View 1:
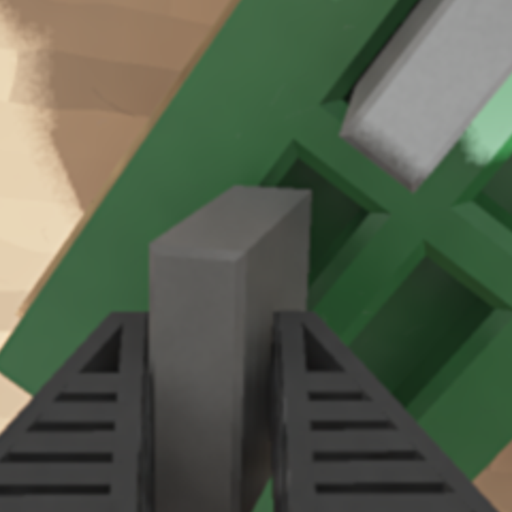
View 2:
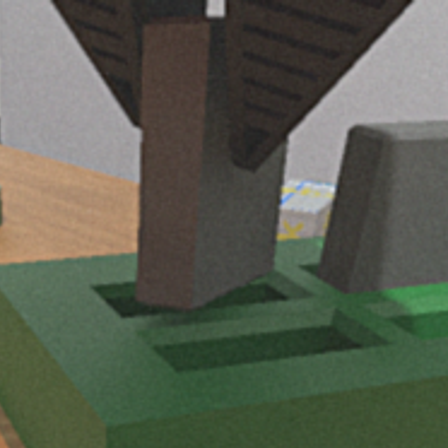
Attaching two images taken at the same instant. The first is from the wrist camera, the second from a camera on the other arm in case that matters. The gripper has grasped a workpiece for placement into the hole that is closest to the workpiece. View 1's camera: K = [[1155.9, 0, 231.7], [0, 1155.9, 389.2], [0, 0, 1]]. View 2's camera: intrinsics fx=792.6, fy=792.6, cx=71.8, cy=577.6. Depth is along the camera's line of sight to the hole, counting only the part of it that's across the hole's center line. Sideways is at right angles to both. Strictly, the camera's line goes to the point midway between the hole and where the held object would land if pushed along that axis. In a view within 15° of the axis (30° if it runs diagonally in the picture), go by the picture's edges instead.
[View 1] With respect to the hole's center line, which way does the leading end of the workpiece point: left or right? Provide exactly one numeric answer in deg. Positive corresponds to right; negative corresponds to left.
6
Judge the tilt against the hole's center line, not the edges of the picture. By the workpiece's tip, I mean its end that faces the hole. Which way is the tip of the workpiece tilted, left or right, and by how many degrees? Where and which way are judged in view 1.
Right, 6 degrees
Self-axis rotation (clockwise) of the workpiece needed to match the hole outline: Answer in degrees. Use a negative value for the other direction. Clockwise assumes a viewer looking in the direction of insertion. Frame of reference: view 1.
35
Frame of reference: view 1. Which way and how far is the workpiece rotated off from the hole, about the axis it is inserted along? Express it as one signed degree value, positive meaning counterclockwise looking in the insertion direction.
+35°
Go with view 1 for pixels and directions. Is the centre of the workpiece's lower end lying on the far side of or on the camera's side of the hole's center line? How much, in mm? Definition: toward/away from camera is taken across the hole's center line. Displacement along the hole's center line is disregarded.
1 mm to the far side
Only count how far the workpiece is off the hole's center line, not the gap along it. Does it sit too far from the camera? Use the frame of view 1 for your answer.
Yes.
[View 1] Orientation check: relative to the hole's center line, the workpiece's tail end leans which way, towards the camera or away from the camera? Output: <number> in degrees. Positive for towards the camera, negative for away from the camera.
1
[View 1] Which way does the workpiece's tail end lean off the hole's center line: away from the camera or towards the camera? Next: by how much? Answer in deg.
1 degree towards
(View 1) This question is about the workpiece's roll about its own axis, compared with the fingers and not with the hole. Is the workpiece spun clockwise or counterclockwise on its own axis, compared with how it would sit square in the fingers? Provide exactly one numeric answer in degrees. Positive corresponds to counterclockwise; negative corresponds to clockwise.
-1
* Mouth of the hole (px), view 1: (257, 285)
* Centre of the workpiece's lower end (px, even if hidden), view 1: (270, 304)
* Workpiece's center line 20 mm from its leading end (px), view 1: (235, 347)
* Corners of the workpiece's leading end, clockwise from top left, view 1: (242, 191), (305, 195), (296, 411), (237, 405)
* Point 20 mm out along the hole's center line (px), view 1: (235, 336)
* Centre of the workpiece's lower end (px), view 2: (208, 289)
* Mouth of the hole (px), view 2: (202, 291)
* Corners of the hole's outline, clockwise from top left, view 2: (102, 288), (268, 272), (302, 294), (128, 313)
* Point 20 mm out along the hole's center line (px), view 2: (218, 167)
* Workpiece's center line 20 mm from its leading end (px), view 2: (218, 159)
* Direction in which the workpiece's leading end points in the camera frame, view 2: [0.02, 0.83, 0.55]
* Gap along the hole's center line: 1 mm
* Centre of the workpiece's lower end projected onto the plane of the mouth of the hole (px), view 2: (207, 297)
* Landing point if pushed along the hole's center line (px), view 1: (271, 301)
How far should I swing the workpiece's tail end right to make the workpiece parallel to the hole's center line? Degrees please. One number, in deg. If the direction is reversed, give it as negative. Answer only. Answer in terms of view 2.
3
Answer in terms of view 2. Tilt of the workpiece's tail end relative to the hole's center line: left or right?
Left
